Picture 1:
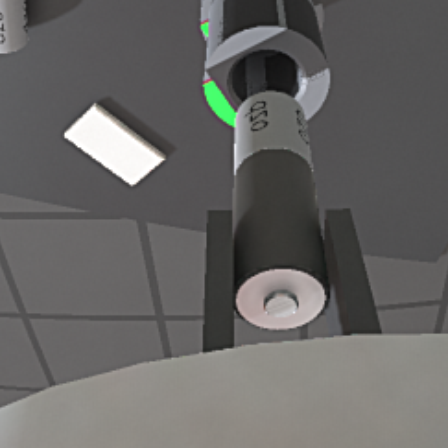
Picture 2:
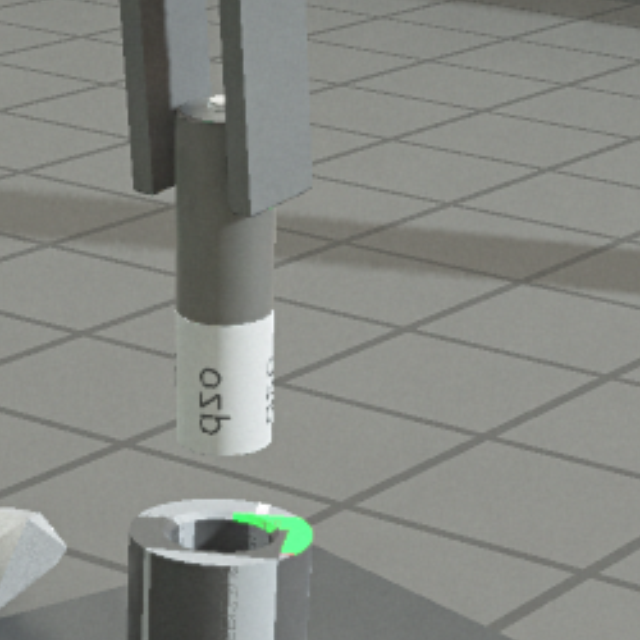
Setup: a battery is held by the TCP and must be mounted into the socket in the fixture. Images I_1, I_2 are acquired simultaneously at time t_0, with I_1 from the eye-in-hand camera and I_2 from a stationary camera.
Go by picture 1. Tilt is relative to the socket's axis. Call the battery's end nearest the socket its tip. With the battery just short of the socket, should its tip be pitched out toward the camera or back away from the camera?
Out toward the camera
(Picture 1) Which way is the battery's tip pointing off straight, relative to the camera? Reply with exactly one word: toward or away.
away
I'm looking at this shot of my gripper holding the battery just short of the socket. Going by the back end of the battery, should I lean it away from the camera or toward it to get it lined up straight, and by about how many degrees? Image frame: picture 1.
Away from the camera, 3.5°
